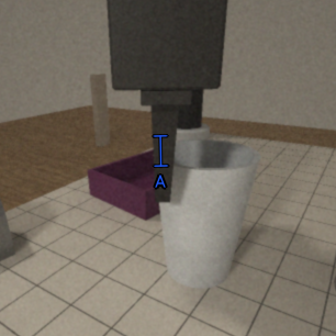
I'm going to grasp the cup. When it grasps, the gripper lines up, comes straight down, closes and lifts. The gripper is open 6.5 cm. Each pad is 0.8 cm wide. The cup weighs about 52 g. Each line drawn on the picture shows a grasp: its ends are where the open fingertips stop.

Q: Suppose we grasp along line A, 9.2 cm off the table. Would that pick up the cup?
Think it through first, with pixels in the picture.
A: Open fingertips: (161, 165) and (160, 136)
Way in: clear.
Between the pads: nothing. They close 0.3 cm short of it.
Answer: No.
